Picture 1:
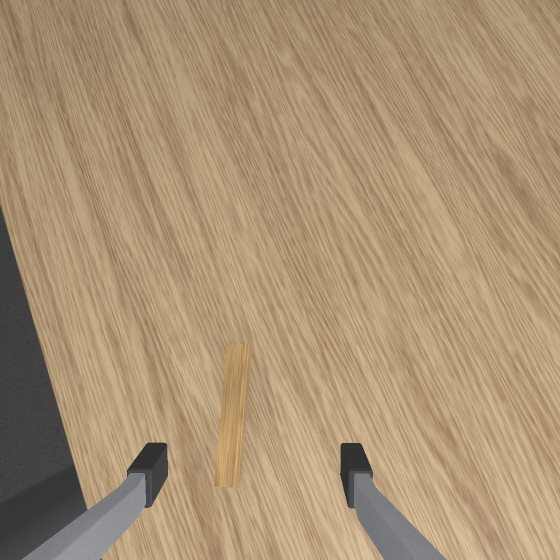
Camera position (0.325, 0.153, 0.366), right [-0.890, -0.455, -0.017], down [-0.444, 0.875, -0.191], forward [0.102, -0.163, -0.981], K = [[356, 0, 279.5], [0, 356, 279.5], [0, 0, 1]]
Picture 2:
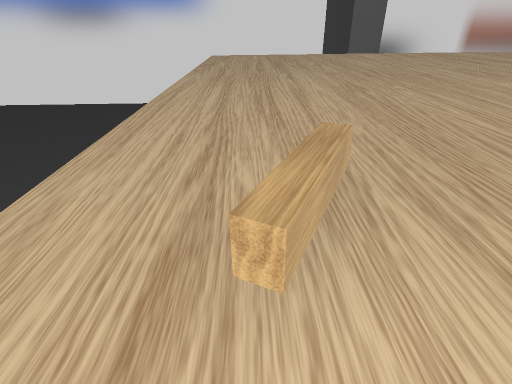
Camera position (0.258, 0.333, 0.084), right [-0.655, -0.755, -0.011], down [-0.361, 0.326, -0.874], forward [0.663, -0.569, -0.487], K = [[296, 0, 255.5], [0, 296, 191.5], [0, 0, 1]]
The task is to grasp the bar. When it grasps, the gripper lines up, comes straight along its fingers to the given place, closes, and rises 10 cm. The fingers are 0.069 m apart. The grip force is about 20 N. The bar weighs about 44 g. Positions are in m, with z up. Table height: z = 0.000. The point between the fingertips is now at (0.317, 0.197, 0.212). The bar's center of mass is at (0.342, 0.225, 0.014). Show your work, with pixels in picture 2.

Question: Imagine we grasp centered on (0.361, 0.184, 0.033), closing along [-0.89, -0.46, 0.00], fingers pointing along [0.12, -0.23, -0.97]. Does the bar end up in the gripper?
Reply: Open fingertips: (276, 118) and (393, 129)
Their height above the table: 0.033 m
Way in: clear.
Between the pads: nothing. They close 0.003 m short of it.
Answer: No.
